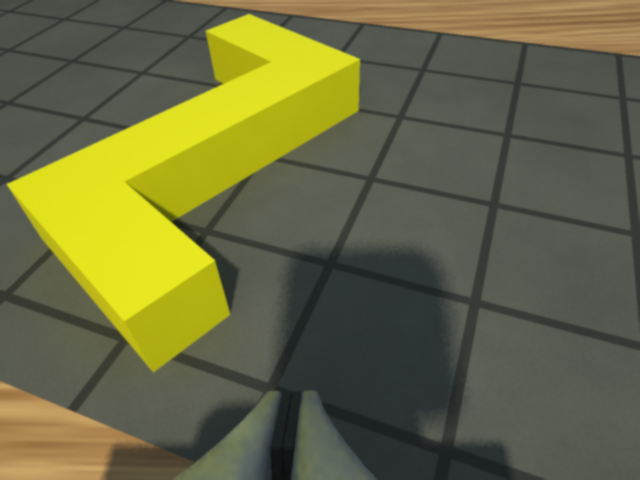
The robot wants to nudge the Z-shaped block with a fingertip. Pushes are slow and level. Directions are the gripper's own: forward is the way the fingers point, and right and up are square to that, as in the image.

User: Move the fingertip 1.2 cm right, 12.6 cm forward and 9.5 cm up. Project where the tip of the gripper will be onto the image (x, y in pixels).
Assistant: (334, 73)

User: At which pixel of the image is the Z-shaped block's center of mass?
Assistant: (215, 140)

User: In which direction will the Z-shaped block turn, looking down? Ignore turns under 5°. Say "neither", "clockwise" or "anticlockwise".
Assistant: anticlockwise

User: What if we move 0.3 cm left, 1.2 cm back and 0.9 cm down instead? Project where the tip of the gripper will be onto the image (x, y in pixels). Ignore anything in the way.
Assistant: (274, 477)

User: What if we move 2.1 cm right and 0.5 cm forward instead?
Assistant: (381, 395)

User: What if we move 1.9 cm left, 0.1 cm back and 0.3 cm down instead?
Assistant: (211, 420)

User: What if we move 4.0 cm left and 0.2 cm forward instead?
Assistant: (125, 402)
